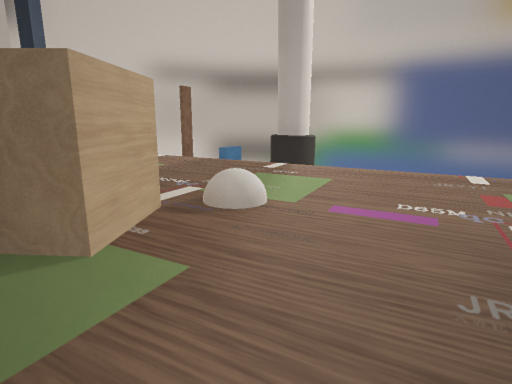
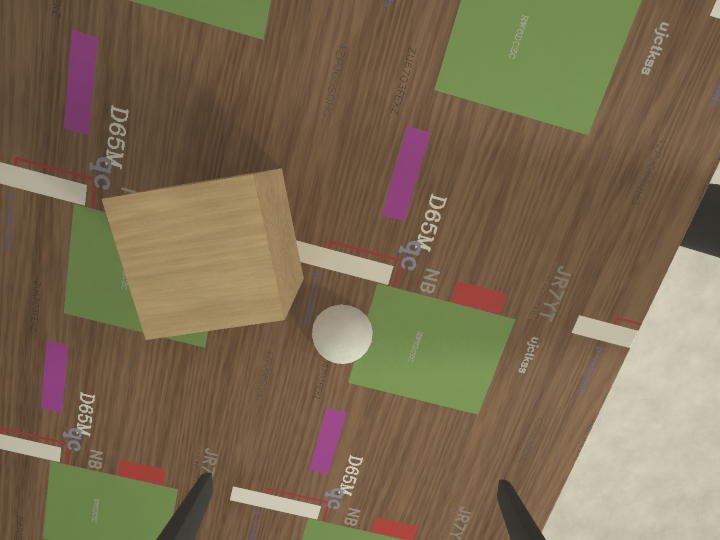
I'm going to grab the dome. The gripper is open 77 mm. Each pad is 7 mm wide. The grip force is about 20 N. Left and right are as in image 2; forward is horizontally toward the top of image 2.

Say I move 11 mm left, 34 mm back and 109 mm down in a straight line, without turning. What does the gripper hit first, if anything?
Nothing
